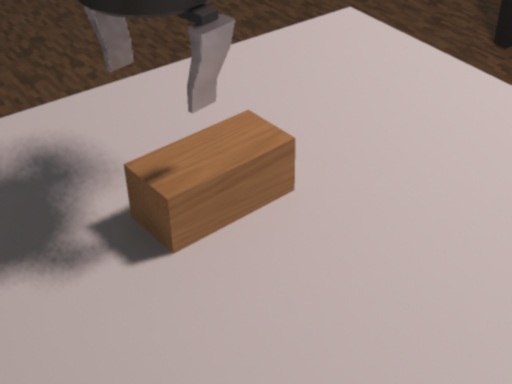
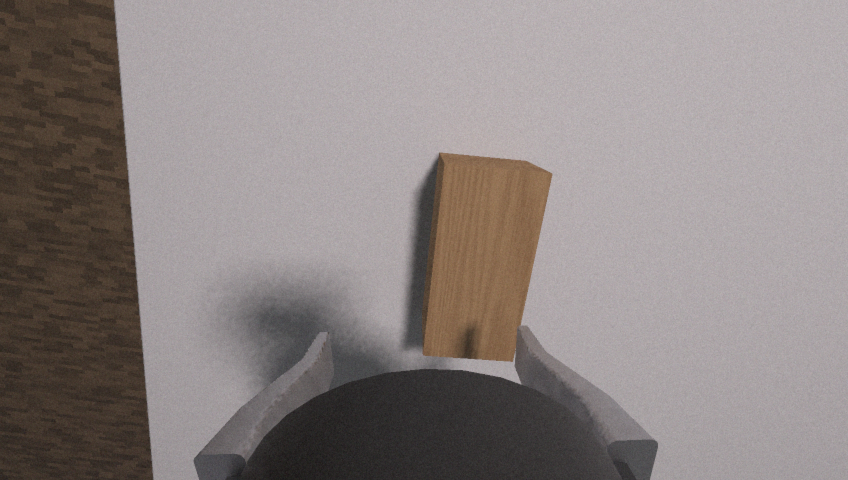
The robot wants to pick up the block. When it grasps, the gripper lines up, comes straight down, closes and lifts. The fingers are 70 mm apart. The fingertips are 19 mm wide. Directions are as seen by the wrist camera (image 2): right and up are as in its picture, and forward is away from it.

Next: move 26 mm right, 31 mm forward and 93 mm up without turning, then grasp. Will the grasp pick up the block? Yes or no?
No
